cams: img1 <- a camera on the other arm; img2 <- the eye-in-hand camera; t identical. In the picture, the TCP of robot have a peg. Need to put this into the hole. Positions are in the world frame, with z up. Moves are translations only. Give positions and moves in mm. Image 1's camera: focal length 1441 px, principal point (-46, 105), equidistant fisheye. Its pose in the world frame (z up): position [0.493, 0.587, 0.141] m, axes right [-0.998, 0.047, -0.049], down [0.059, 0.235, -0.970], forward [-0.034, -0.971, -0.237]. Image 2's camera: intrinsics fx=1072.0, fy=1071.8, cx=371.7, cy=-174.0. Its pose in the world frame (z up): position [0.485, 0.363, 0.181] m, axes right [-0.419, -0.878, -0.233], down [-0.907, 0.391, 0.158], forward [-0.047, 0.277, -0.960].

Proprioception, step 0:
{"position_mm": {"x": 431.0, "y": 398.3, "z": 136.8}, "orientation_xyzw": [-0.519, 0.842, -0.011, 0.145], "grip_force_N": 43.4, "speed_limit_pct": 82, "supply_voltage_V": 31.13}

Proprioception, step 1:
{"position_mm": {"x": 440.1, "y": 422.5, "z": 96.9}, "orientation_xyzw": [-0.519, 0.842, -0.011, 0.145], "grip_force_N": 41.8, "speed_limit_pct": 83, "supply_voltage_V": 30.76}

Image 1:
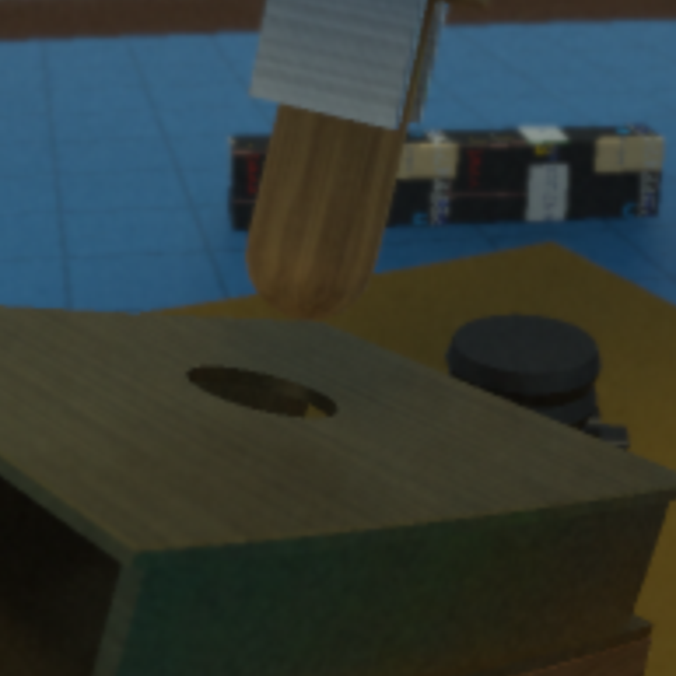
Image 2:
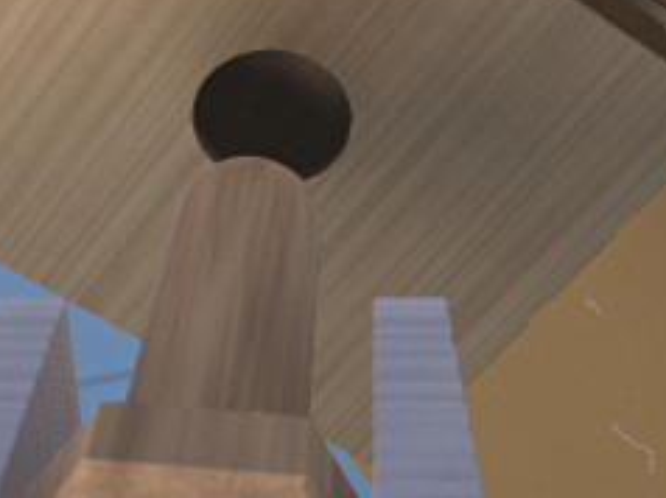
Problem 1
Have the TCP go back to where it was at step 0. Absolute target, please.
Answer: {"x": 431.0, "y": 398.3, "z": 136.8}
